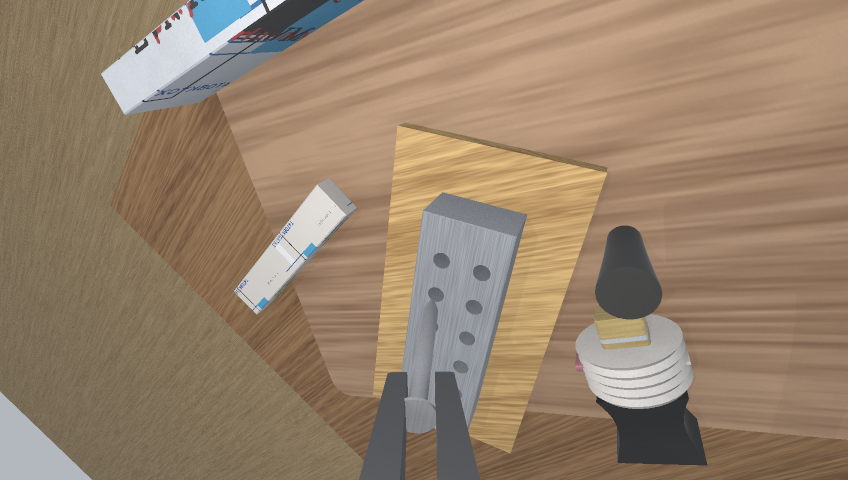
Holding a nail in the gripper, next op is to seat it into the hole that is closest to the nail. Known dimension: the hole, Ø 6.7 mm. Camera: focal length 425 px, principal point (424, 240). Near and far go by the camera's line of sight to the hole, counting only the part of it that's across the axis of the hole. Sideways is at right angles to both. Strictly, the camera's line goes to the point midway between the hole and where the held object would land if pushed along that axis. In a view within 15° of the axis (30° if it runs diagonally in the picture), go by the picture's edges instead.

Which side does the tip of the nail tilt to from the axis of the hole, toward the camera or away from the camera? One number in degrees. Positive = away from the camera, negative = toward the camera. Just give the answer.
9
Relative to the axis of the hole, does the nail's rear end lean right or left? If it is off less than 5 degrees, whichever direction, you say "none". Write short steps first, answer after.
Tip at (432, 298)
50 mm back along its center line: (419, 391)
If it were straight, that would be at (374, 385)
The difference has a component of 39.8 px right
At about 3.4 px/mm, that's 39.8 / 3.4 = 11.7 mm
Its rear end leans asin(11.7 / 50) = 14° that way, so its tip points left
=> Right
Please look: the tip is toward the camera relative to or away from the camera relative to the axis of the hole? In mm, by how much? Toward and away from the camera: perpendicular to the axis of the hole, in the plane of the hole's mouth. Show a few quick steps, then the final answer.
Tip at (432, 298), hole at (435, 294)
Gap along the axis ≈ 0.2 mm
Pushed straight in, it lands at (432, 298)
Its miss has a component of 5.1 px away from the camera
Scale that way ≈ 1.98 px/mm
Offset = 5.1 / 1.98 = 2.6 mm
=> Away, 2.6 mm
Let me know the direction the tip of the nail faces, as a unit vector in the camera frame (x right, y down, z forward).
[0.10, -0.41, 0.91]
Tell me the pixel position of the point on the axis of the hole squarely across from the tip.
(435, 294)
